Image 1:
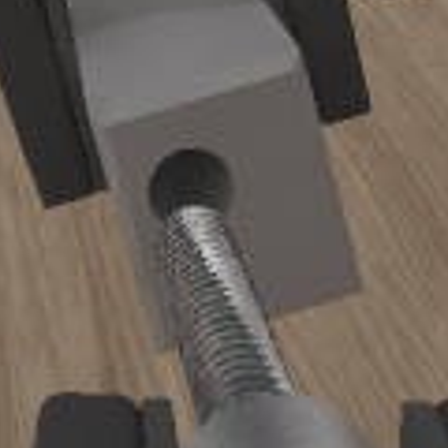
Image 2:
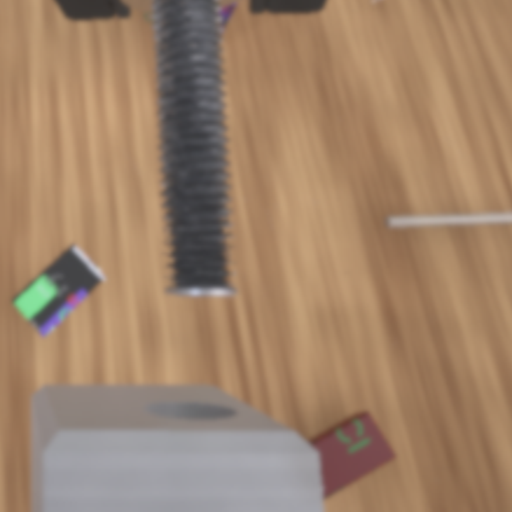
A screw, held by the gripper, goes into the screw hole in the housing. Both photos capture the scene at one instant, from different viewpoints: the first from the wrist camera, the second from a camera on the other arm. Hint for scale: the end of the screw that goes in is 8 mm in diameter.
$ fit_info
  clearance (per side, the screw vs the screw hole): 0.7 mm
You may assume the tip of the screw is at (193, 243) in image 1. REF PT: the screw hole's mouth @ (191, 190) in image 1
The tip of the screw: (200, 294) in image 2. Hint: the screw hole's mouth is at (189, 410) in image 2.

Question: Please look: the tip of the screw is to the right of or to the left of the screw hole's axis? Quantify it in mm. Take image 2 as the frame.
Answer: 1.6 mm right
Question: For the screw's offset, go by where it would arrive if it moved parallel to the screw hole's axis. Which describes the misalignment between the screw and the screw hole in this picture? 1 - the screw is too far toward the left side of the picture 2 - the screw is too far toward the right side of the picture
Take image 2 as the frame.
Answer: 2
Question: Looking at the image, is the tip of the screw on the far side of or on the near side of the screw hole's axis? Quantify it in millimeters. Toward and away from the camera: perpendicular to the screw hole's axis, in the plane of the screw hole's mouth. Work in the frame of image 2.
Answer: 0.3 mm to the near side
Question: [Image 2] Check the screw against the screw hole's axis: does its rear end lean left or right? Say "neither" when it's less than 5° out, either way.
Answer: neither
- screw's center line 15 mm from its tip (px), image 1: (223, 335)
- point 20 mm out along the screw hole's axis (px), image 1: (228, 295)
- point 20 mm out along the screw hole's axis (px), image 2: (180, 211)
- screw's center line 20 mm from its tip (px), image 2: (191, 108)
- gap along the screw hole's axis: 11.4 mm
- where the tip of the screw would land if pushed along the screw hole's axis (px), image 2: (206, 411)
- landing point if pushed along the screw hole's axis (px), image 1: (176, 188)
